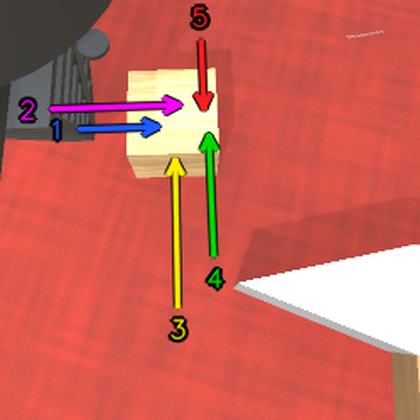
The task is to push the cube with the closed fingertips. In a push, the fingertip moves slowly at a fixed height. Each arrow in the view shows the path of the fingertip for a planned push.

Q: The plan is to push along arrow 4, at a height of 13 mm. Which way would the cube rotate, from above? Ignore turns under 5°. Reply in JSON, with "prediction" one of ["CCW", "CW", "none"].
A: {"prediction": "CCW"}
